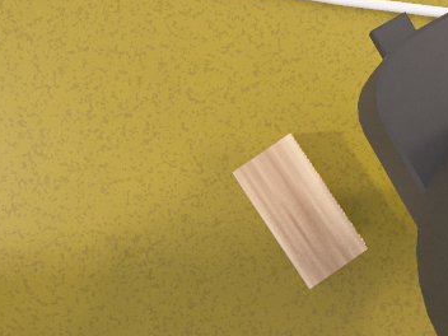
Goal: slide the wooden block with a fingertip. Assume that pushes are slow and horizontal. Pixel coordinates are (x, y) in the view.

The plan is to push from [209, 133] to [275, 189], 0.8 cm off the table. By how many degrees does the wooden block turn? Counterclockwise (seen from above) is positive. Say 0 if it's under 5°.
0
